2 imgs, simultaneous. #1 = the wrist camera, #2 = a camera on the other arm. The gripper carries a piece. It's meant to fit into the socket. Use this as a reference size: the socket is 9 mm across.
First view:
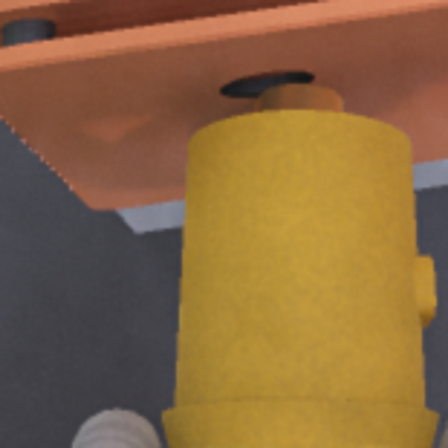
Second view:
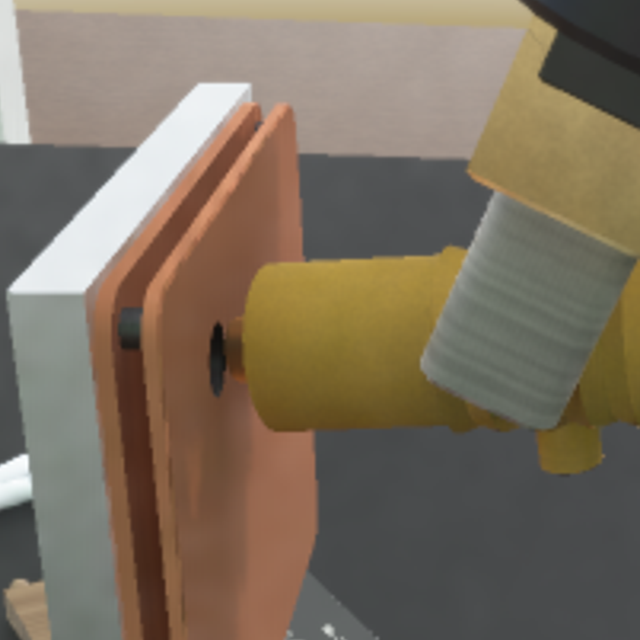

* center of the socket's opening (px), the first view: [267, 84]
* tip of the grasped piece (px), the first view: [299, 99]
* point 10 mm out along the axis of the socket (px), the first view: [282, 182]
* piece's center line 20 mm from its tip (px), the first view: [299, 302]
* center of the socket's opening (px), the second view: [217, 359]
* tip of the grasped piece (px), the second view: [237, 349]
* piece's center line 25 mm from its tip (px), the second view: [420, 341]
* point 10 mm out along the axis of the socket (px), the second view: [295, 360]
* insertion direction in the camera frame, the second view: [-1.00, -0.01, -0.07]
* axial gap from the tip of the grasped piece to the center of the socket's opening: 2.0 mm
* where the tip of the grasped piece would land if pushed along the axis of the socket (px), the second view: [222, 349]
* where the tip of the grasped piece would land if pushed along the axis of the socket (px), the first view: [296, 80]
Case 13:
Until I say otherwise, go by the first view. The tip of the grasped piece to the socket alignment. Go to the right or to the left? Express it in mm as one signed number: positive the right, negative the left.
-3.0
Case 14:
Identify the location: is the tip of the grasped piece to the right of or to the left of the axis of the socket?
right
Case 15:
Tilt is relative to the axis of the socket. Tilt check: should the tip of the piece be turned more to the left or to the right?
left
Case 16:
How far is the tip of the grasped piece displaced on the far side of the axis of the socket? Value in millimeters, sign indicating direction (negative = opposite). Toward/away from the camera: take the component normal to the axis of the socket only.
0.0
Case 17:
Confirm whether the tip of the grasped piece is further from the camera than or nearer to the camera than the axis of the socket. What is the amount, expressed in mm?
0.0 mm
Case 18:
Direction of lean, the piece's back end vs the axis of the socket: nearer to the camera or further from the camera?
nearer
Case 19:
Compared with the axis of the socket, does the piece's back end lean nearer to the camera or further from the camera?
nearer
